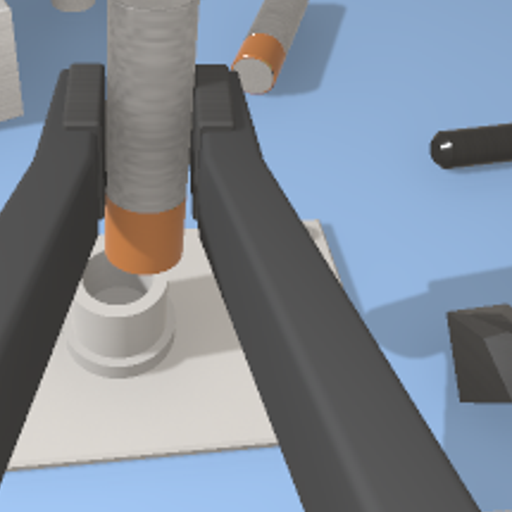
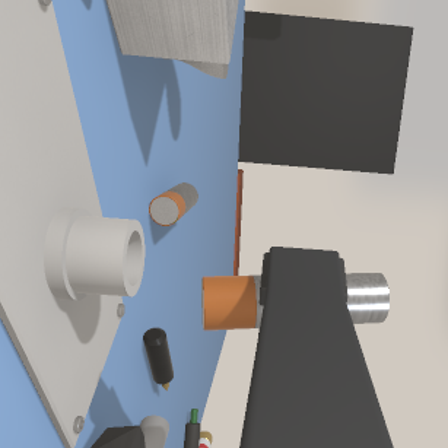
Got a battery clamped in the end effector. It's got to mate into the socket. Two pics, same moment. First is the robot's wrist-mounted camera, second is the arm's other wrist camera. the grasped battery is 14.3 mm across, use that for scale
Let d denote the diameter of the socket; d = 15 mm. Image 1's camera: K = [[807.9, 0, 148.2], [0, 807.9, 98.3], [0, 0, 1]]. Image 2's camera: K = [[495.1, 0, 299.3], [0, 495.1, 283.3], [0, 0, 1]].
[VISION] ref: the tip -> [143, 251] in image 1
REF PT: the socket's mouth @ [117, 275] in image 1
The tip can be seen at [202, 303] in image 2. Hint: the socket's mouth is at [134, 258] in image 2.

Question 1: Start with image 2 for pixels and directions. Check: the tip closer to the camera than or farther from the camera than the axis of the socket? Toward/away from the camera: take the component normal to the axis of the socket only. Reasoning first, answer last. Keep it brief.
Image 2: tip at [202, 303], socket at [134, 258]
Image 1: tip at [143, 251], socket at [117, 275]
Let g be the gap along the axis, d the offset away from image 2's camera, and s the offset downward in image 2
s ≈ 10.8 mm
In image 2 it looks 17.5 mm out along the axis: 0.96 g + 0.27 d - 0.01 s = 17.5
In image 1 it looks 4.9 mm across the axis (right is positive): 0.67 d + 0.74 s = 4.9
Solving: g = 19.6 mm, d = -4.6 mm
Answer: Closer

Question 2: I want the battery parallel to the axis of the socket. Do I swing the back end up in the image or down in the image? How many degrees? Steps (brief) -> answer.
Tip at [202, 303]
50 mm back along its center line: [380, 297]
If it were straight, that would be at [389, 316]
The difference has a component of 17.1 px up in the image
At about 3.61 px/mm, that's 17.1 / 3.61 = 4.7 mm
Its back end leans asin(4.7 / 50) = 5° that way, so its tip points down in the image
Answer: Down, 5°

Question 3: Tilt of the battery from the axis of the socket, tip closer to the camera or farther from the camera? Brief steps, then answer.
If it were straight, the battery would be seen about 82° from end-on
It's seen about 91° from end-on
Its back end leans 91 - 82 = 9° farther from the camera, so its tip points closer to the camera
Answer: Closer
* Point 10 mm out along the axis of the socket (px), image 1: [116, 243]
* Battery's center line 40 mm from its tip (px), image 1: [151, 51]
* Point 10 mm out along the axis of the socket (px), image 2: [171, 261]
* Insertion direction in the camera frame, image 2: [-1.00, -0.07, -0.05]
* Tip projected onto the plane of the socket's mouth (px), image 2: [126, 298]
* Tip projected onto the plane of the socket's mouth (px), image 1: [143, 316]
